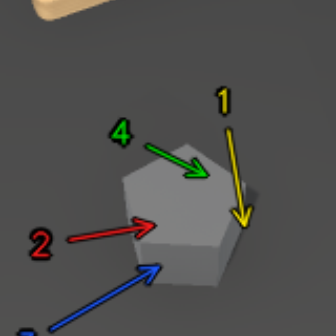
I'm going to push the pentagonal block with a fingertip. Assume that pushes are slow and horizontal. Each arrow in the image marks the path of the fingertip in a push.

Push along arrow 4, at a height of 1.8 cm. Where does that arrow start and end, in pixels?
From (147, 146) to (205, 175)

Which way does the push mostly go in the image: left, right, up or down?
right

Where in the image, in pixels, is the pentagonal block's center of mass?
(183, 219)

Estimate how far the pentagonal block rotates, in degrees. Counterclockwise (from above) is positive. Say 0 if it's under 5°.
-27
